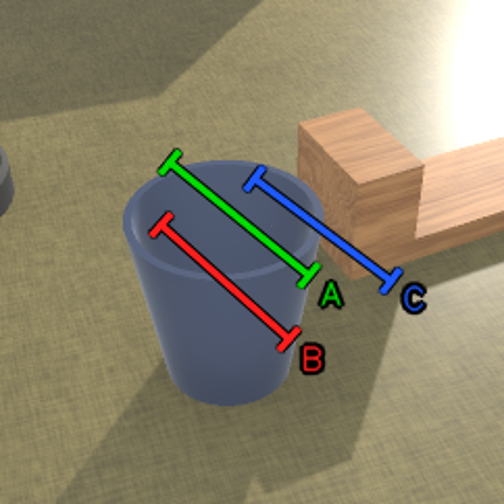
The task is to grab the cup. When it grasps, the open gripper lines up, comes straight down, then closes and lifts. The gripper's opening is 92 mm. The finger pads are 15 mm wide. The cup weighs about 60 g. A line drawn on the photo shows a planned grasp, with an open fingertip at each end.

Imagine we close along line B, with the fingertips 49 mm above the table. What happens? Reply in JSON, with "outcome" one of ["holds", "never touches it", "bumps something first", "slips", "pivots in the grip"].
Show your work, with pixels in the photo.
Open fingertips: (161, 224) and (289, 339)
Way in: clear.
The fingers overlap it by 32 mm from their tips.
Width at the pads: 79 mm
Once gripped, the pads press on it about 5° from head-on.
Weight: about 60 g
Center of mass: (226, 297), 2 mm horizontally from the middle of where it's gripped
The pads can hold that.
Answer: {"outcome": "holds"}
